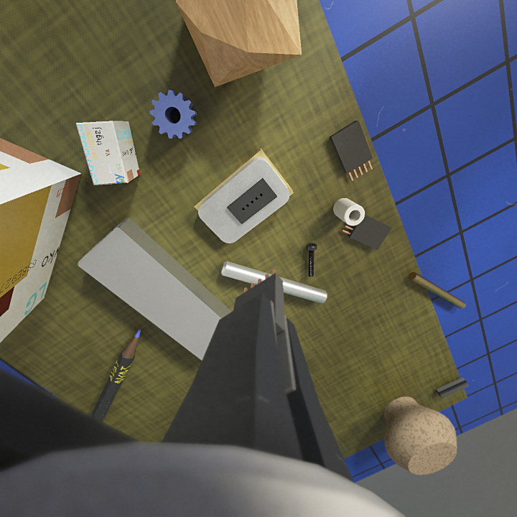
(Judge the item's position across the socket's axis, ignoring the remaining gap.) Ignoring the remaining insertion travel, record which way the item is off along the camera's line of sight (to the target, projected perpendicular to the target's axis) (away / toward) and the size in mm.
Away, 5 mm
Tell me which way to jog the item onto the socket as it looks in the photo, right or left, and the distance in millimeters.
Left, 1 millimeter
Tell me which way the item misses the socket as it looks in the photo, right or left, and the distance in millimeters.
Right, 1 millimeter
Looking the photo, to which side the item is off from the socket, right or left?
Right
